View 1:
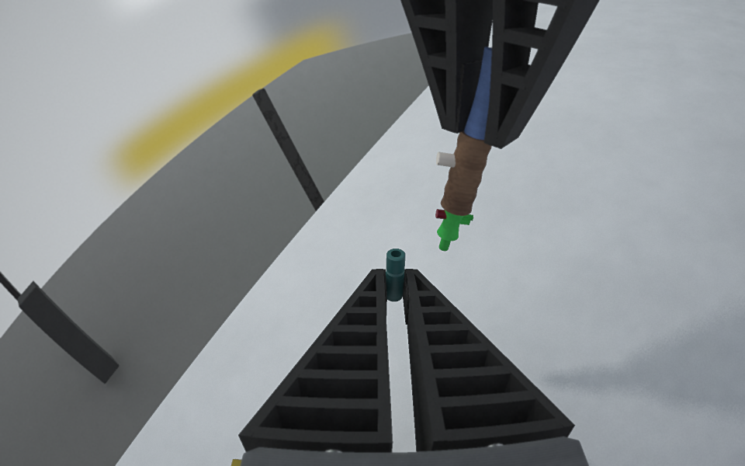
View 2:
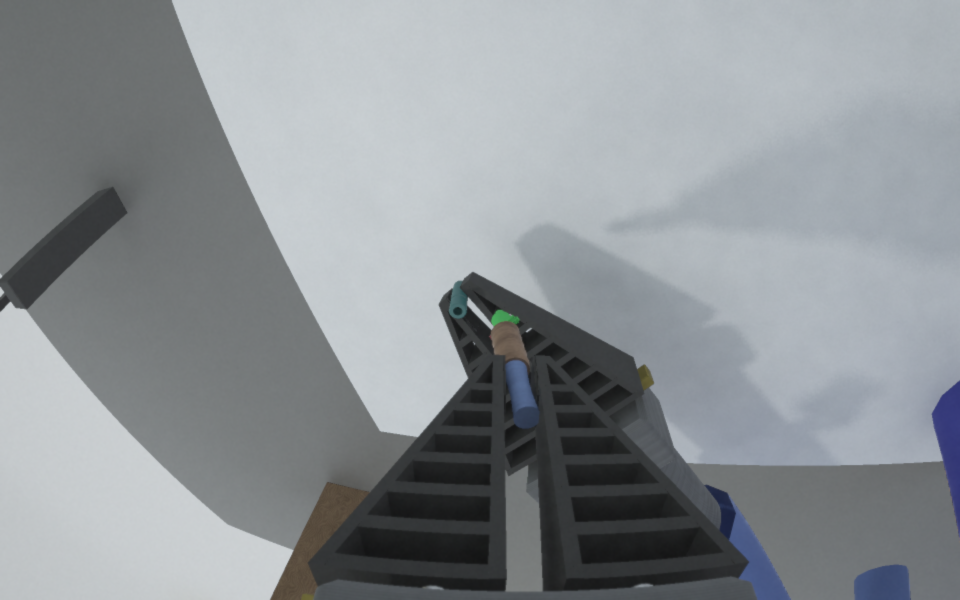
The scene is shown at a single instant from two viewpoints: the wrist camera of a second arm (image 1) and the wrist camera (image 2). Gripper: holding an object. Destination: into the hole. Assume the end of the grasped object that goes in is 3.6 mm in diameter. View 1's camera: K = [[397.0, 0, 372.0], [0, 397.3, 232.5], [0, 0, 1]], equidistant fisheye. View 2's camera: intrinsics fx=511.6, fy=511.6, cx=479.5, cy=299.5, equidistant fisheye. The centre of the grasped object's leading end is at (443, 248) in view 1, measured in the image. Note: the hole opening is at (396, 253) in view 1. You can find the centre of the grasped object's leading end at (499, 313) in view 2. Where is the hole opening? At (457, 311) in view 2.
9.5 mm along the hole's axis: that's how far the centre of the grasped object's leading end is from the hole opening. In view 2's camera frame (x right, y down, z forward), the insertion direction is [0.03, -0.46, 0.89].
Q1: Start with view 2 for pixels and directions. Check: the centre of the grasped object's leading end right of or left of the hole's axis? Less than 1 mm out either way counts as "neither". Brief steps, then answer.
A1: Leading end at (499, 313), hole at (457, 311)
Gap along the axis ≈ 9.5 mm
Pushed straight in, it lands at (499, 302)
Its miss has a component of 41.2 px right
Scale that way ≈ 2.39 px/mm
Offset = 41.2 / 2.39 = 17.2 mm
So: Right

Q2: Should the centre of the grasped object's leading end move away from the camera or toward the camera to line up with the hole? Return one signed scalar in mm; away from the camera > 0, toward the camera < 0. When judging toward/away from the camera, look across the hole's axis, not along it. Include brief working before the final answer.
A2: View 2: leading end at (499, 313), hole at (457, 311)
View 1: leading end at (443, 248), hole at (396, 253)
Let g be the gap along the axis, d the offset away from view 2's camera, and s the offset to the right in view 2
s ≈ 17.2 mm
In view 2 it looks -1.5 mm out along the axis: 0.49 g + 0.87 d - 0.07 s = -1.5
In view 1 it looks 2.8 mm out along the axis: 0.77 g - 0.48 d - 0.42 s = 2.8
Solving: g = 9.5 mm, d = -5.7 mm
So: 5.7

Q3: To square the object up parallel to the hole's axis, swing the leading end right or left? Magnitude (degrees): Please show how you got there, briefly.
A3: Leading end at (499, 313)
50 mm back along its center line: (517, 380)
If it were straight, that would be at (499, 390)
The difference has a component of 16.5 px right
At about 3.17 px/mm, that's 16.5 / 3.17 = 5.2 mm
Its tail end leans asin(5.2 / 50) = 6° that way, so its leading end points left
So: Right, 6°

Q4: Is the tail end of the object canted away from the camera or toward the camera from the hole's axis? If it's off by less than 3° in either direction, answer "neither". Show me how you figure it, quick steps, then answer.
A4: Leading end at (499, 313)
50 mm back along its center line: (517, 380)
If it were straight, that would be at (499, 390)
The difference has a component of 10.1 px toward the camera
At about 2.54 px/mm, that's 10.1 / 2.54 = 4.0 mm
Its tail end leans asin(4.0 / 50) = 5° that way, so its leading end points away from the camera
So: Toward

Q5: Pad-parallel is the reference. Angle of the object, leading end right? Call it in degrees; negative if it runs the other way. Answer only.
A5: -6
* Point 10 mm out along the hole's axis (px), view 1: (397, 232)
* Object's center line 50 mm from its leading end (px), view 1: (481, 115)
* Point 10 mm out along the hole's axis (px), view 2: (456, 323)
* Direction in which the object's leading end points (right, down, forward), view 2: [-0.08, -0.40, 0.92]
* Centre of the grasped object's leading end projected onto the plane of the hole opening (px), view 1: (440, 268)
